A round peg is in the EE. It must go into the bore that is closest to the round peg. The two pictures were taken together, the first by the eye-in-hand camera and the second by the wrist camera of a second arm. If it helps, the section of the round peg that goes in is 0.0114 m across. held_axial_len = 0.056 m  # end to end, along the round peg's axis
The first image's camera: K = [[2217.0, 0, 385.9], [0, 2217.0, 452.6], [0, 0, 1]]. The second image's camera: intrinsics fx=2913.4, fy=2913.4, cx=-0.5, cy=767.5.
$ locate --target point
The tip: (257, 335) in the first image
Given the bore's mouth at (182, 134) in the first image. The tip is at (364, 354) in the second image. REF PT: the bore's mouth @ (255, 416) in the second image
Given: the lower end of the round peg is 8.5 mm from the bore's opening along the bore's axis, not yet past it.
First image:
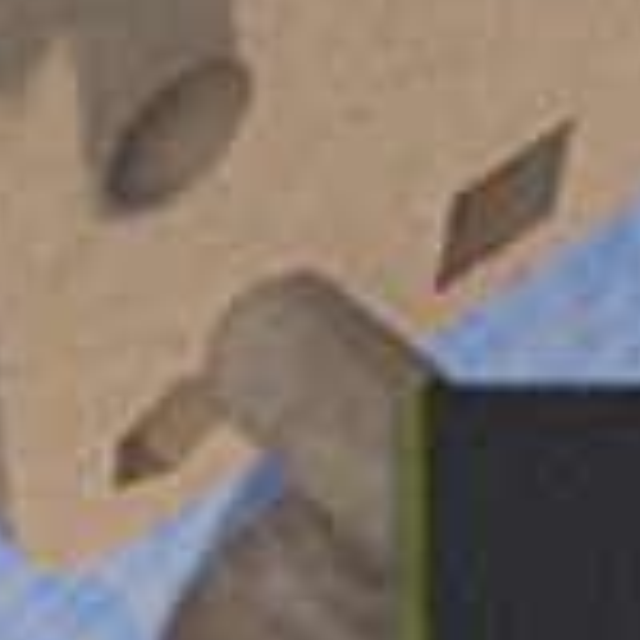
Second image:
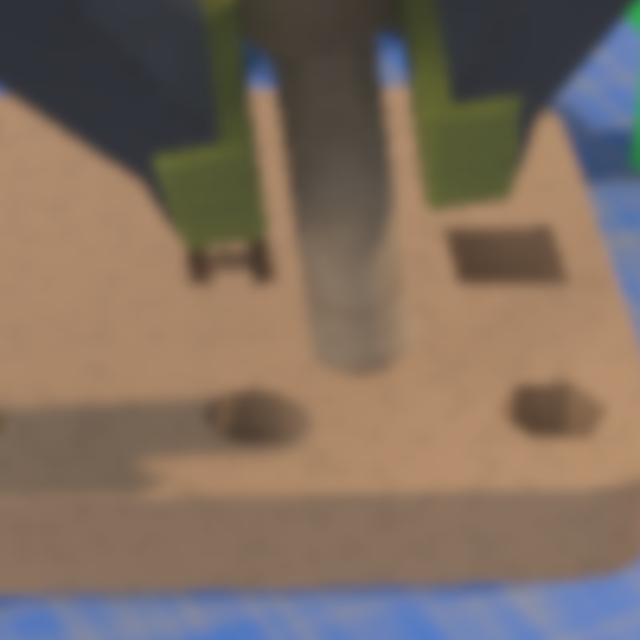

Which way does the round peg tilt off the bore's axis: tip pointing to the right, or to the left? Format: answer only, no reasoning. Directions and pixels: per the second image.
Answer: Right
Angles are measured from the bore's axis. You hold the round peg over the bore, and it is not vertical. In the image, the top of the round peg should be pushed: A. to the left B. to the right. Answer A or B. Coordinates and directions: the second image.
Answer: B
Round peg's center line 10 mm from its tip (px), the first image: (360, 418)
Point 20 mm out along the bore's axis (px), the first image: (396, 345)
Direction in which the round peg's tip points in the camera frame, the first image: [-0.68, -0.55, 0.48]
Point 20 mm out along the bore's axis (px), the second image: (265, 266)
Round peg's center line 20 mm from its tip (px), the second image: (343, 200)
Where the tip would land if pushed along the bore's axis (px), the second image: (358, 416)
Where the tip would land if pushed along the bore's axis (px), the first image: (174, 251)
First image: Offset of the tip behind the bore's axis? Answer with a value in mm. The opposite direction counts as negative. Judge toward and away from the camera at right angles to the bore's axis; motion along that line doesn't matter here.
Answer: 10.4
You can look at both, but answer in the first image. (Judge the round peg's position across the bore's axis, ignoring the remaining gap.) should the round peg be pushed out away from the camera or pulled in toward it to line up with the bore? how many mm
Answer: pulled in toward the camera, 10.4 mm
